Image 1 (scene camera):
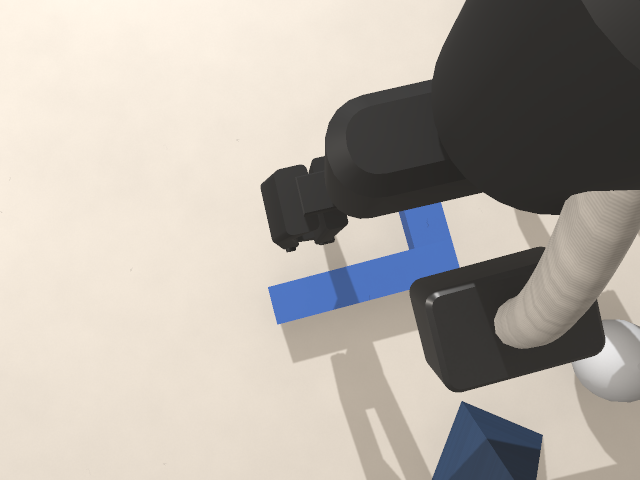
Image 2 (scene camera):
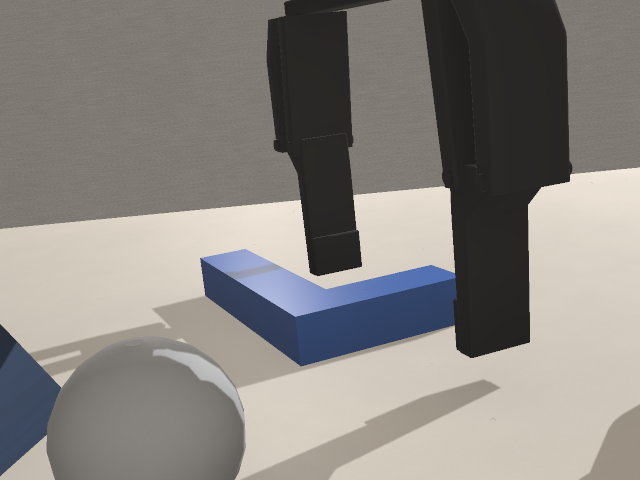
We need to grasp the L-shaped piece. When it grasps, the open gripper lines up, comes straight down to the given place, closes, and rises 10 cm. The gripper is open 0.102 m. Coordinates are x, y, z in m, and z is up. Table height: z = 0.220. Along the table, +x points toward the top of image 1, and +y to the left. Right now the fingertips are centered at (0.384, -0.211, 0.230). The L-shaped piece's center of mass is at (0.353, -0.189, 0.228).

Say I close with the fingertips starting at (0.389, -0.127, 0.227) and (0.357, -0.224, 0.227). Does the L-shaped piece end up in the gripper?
No.
